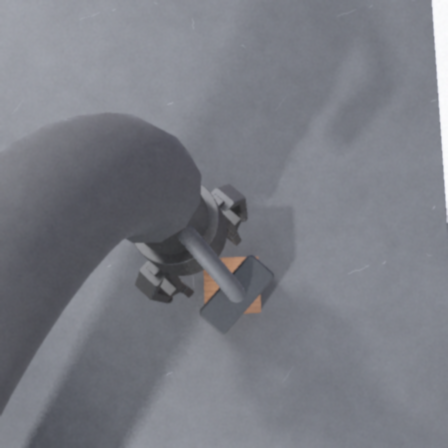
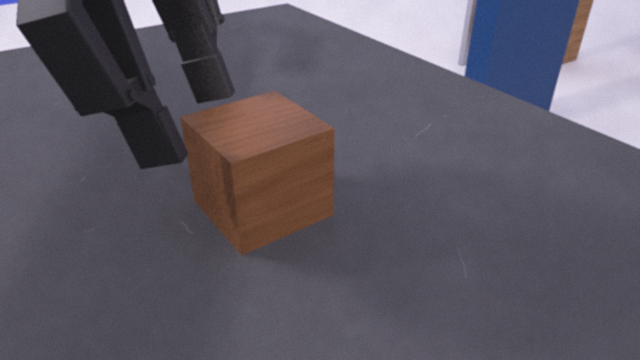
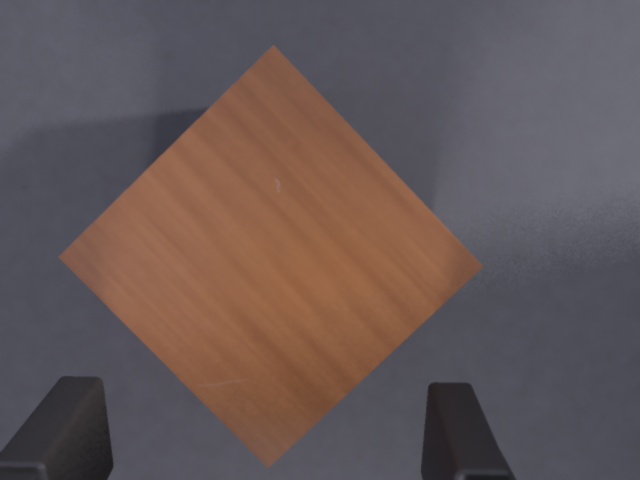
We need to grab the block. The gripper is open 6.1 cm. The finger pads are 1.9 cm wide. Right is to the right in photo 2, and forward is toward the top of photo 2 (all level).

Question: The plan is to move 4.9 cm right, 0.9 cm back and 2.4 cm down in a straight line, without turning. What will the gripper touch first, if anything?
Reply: The block
